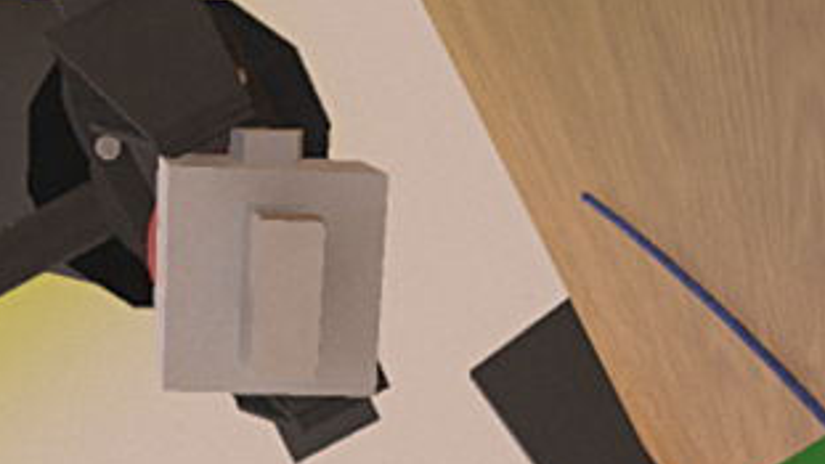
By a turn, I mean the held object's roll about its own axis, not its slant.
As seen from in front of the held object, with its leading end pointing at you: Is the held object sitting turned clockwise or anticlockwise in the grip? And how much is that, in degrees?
clockwise, 29.5°

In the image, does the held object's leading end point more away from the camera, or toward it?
toward

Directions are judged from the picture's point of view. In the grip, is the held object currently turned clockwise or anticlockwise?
clockwise
